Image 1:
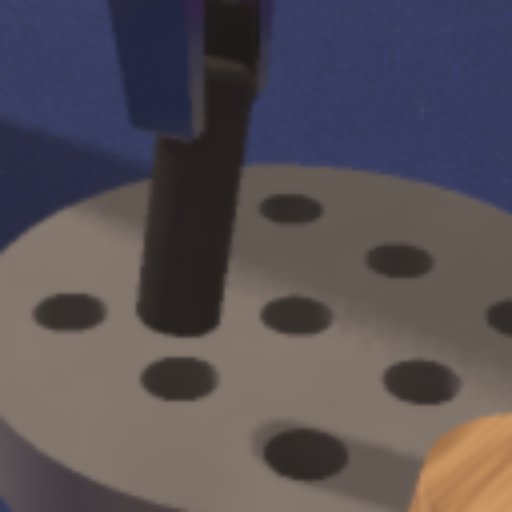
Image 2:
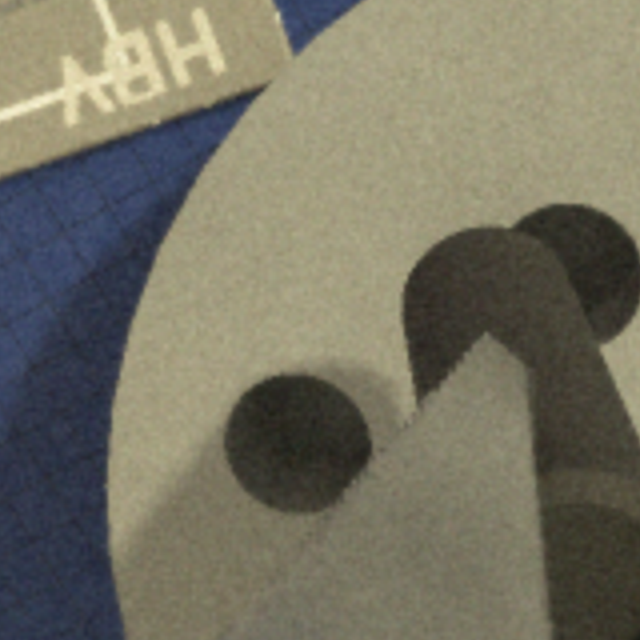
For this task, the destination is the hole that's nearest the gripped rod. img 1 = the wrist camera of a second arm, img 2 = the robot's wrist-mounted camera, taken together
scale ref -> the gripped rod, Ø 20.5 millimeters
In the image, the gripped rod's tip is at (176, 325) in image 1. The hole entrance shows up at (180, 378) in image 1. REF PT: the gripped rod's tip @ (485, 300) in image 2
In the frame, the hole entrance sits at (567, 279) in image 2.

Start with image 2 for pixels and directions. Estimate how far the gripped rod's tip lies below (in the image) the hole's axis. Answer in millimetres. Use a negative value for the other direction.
-2
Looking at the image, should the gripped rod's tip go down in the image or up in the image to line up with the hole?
Down
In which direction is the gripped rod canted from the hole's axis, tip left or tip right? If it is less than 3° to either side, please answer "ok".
Left
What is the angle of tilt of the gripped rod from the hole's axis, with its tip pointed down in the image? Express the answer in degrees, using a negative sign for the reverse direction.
-10
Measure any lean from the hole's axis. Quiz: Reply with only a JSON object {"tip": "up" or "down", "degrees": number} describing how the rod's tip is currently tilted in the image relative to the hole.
{"tip": "up", "degrees": 10}
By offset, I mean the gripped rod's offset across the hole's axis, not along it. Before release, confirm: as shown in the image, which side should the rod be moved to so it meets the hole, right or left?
Right
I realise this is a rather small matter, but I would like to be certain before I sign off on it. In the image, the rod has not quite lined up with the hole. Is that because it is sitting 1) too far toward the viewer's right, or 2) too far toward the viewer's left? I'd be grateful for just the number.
2
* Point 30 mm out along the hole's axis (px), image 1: (178, 278)
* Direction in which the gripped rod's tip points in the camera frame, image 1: [-0.15, 0.87, 0.46]
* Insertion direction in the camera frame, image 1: [-0.02, 0.75, 0.66]
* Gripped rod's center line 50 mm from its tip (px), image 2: (550, 514)
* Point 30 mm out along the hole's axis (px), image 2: (560, 334)
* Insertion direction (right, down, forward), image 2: [0.04, -0.27, 0.96]
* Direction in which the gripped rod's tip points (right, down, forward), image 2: [-0.15, -0.43, 0.89]
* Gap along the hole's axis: 22 mm
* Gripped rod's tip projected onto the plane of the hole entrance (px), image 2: (498, 263)
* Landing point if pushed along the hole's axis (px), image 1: (178, 399)
